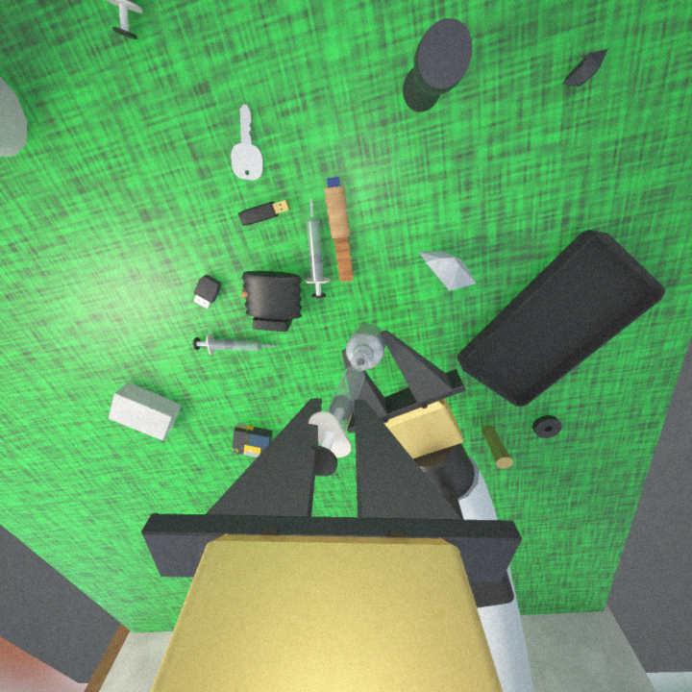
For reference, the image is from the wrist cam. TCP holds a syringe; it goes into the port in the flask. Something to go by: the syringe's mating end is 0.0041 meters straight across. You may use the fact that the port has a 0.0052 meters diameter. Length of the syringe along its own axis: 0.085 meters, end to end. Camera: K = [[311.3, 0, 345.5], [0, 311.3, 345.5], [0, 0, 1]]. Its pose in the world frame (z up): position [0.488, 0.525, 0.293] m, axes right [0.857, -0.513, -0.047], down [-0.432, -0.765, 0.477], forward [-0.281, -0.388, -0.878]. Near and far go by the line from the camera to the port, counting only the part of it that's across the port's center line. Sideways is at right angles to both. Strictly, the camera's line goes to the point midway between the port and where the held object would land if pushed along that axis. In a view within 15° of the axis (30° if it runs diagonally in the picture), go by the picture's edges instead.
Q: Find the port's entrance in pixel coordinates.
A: (360, 361)

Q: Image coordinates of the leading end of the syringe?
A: (360, 360)

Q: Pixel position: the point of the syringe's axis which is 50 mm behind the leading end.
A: (341, 407)

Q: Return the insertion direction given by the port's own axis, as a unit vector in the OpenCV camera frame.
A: [0.17, -0.27, 0.95]

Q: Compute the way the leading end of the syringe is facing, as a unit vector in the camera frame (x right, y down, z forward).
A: [0.22, -0.41, 0.88]

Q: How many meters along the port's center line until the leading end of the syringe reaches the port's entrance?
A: 0.0020 m

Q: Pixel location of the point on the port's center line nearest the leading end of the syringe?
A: (359, 362)

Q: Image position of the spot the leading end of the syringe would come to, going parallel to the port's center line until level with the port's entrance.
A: (360, 359)

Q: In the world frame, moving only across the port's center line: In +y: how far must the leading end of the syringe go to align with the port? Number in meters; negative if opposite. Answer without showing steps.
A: -0.0011

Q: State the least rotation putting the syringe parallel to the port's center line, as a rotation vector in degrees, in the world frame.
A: [-6, 7, -2]

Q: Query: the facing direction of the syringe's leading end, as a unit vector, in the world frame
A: [0.12, -0.14, -0.98]

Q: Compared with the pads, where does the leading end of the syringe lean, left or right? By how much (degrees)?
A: Right, 13°

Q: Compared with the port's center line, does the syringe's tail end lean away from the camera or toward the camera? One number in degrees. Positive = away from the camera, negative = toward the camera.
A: 9

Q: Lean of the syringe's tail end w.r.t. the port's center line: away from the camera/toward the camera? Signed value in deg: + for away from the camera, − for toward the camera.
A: 9

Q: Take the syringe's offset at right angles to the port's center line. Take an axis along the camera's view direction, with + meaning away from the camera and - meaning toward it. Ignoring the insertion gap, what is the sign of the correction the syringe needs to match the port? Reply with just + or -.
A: +

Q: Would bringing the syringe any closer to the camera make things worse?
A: Yes

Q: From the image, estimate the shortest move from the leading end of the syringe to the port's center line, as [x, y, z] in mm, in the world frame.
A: [-0.9, -1.1, 0.3]
